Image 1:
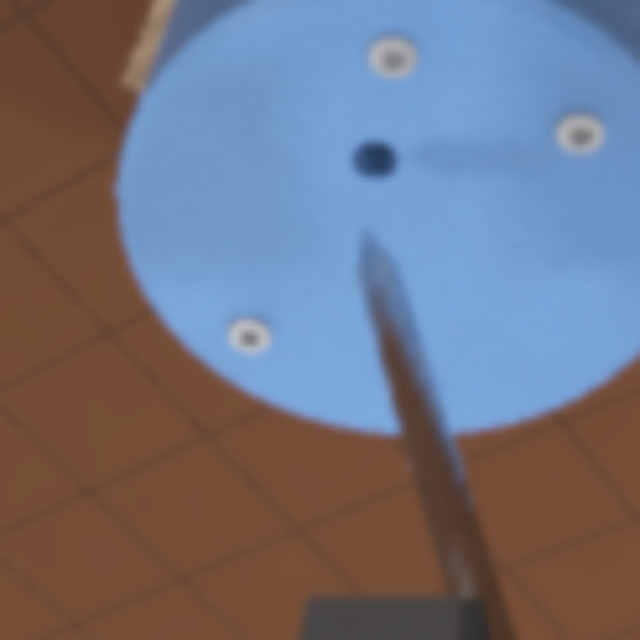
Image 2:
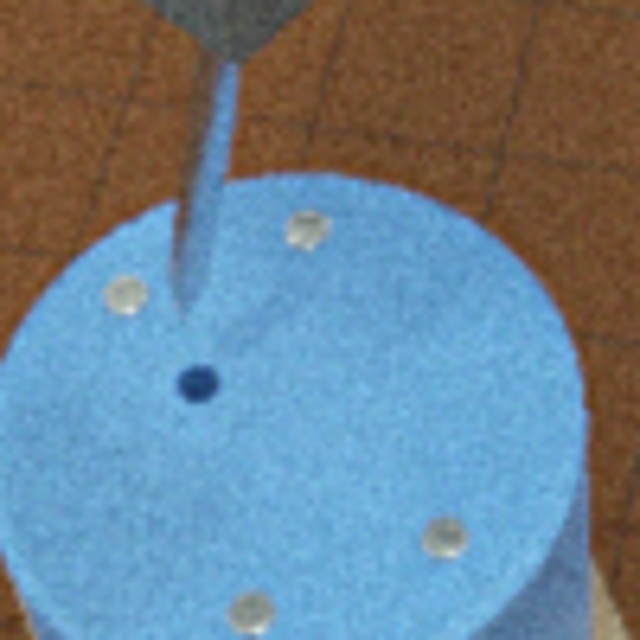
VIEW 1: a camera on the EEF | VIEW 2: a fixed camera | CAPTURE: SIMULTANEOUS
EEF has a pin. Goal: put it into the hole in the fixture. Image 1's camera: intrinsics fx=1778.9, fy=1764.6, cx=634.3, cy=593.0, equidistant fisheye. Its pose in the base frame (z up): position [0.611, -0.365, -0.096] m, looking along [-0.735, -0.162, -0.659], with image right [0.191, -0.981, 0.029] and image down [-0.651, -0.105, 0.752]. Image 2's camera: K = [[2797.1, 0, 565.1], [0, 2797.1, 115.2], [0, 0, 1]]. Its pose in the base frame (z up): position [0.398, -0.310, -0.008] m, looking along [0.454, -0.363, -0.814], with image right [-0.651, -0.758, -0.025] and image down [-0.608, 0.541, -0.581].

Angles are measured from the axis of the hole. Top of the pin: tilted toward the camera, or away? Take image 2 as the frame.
Away
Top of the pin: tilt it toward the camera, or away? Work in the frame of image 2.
Toward
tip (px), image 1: (365, 231)
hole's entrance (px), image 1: (375, 160)
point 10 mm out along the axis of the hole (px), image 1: (365, 227)
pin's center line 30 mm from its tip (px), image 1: (442, 488)
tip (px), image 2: (182, 319)
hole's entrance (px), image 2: (198, 383)
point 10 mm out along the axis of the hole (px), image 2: (183, 325)
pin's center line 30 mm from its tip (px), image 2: (216, 76)
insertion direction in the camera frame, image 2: [0.02, 0.58, 0.81]
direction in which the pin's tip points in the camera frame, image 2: [-0.19, 0.70, 0.69]
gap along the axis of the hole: 10.8 mm
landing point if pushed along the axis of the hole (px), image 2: (198, 382)
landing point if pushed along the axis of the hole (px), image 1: (376, 159)
